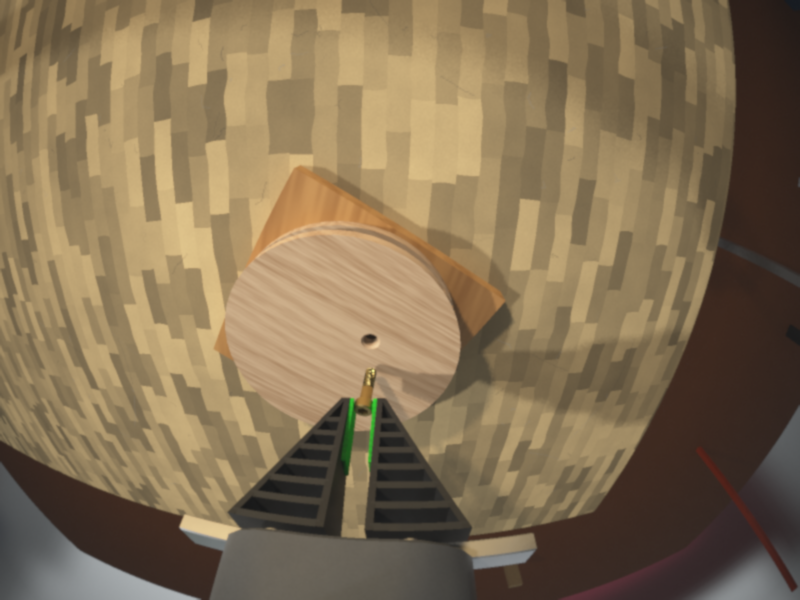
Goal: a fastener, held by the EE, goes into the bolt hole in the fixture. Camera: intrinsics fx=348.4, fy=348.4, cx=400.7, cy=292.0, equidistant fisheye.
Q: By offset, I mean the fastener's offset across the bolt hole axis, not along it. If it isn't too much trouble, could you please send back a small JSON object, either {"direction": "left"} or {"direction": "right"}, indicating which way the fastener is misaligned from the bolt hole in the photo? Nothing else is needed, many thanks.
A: {"direction": "right"}

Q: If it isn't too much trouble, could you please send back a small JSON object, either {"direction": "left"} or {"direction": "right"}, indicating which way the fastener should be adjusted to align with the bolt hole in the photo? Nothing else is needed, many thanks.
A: {"direction": "left"}

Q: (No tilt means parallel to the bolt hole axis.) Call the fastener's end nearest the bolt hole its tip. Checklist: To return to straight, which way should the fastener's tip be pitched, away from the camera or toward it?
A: The tip should be pitched 7° away from the camera.

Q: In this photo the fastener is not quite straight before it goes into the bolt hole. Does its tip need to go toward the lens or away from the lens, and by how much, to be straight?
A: Away from the lens, 7°

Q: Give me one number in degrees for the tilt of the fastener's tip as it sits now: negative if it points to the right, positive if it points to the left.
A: -4°

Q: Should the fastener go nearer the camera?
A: Yes

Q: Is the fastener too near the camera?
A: No

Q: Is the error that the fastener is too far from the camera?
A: Yes
